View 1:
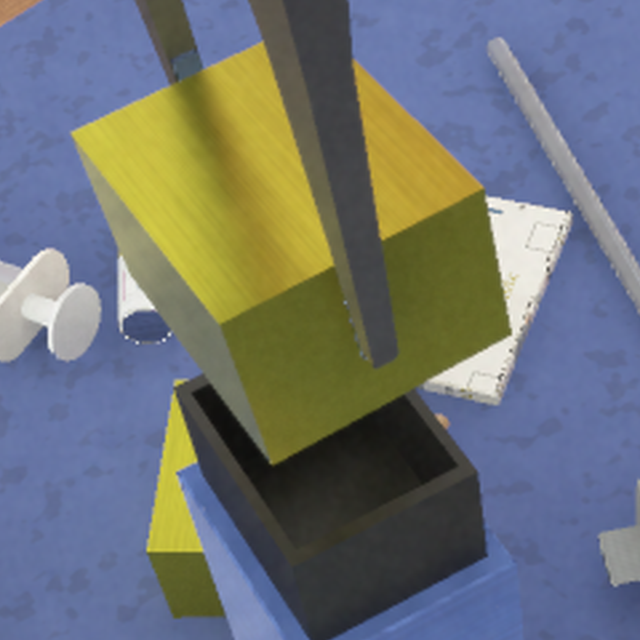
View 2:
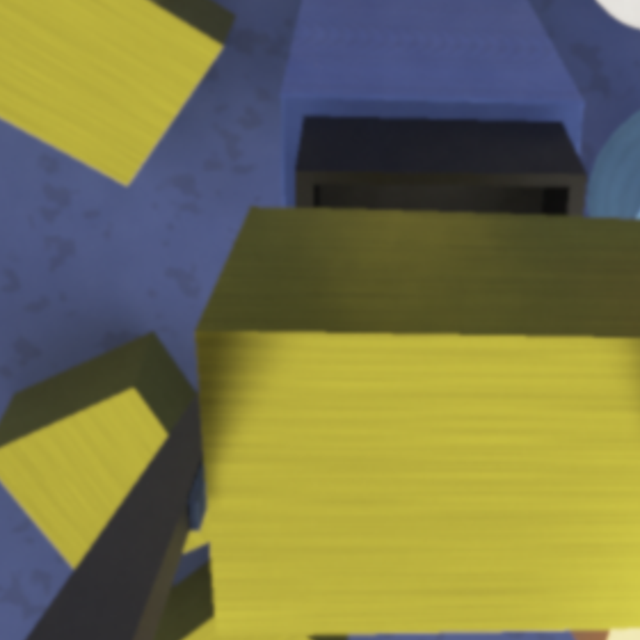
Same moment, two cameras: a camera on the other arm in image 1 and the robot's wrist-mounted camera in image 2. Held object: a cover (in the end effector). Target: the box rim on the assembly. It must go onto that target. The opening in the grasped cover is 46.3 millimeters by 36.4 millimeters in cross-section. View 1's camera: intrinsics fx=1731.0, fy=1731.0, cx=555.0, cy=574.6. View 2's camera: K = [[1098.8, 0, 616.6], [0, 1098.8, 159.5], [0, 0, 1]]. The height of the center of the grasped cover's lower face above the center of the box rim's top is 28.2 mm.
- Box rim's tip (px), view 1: x=322, y=428
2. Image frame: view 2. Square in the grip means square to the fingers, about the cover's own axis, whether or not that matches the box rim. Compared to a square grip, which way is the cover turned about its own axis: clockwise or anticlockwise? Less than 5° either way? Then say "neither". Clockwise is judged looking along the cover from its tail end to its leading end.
neither
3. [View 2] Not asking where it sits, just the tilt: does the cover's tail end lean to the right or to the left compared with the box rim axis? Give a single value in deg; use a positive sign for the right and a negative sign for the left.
-6
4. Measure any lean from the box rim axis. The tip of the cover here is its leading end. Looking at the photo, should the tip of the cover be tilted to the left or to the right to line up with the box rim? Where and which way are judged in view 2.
To the left.
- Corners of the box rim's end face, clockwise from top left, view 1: x=172, y=387, x=349, y=303, x=478, y=471, x=292, y=567
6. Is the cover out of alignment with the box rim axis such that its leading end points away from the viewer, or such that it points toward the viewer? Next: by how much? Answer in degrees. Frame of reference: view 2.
1° toward
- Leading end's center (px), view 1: x=315, y=305
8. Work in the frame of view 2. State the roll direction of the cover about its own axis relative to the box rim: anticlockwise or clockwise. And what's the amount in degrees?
1° anticlockwise
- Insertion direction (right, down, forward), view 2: [-0.21, -0.37, 0.91]
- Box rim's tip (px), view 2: x=440, y=273
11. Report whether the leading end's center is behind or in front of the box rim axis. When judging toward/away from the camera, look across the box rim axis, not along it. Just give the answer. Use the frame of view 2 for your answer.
In front
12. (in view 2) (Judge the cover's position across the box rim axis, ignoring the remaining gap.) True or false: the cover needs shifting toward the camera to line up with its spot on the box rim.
False
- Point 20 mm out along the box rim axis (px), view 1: x=304, y=349
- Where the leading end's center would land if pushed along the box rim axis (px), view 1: x=339, y=419
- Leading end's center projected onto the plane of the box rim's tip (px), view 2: x=441, y=254
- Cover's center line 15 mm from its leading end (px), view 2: x=450, y=417
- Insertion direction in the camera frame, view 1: [0.03, 0.55, 0.83]
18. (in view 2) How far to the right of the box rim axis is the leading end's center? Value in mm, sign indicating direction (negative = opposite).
0.4
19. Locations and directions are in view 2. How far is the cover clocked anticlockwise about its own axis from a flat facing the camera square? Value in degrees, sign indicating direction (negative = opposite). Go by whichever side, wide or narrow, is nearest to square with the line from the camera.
1
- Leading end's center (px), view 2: x=453, y=348
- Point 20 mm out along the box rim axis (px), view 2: x=449, y=338
